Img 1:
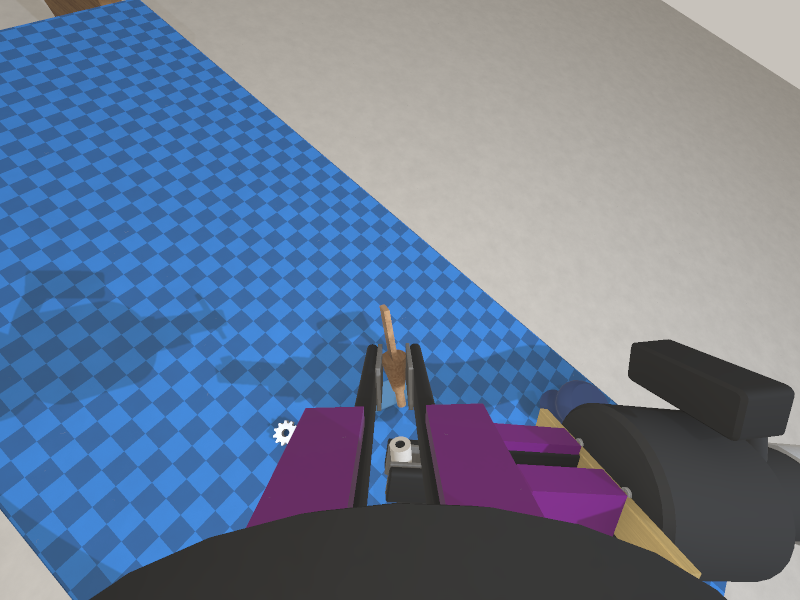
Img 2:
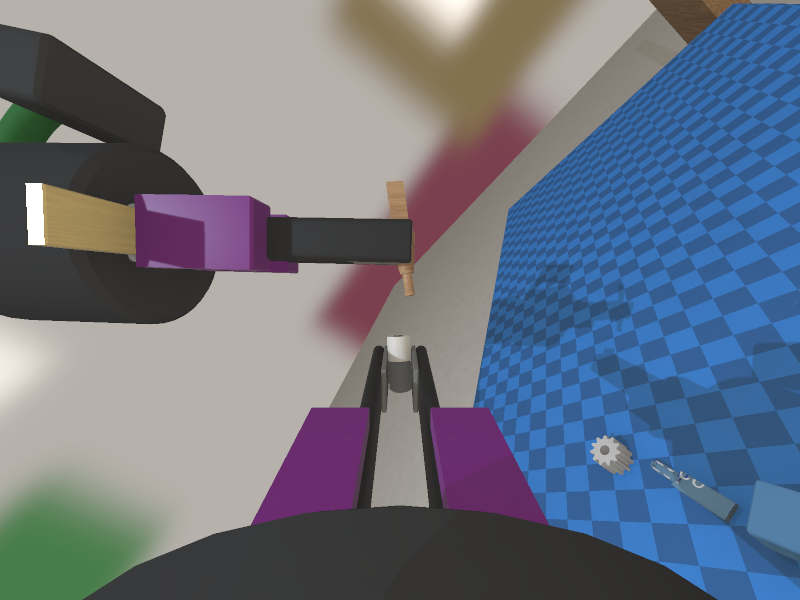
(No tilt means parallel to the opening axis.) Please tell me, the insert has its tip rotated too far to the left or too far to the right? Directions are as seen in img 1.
Too far to the right.

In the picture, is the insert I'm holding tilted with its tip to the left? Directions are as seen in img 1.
No

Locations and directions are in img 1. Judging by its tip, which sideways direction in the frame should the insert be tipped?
Left

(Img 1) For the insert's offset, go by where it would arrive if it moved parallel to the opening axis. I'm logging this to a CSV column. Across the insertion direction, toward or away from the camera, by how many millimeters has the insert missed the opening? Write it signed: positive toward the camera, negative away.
-6.2

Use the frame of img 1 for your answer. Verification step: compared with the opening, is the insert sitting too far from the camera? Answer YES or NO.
YES

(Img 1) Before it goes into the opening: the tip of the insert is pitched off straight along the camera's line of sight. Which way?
Away from the lens

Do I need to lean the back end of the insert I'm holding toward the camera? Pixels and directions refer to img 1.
No.

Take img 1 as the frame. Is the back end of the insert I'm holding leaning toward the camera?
Yes.

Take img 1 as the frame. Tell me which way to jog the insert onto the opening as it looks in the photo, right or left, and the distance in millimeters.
Left, 2.5 millimeters
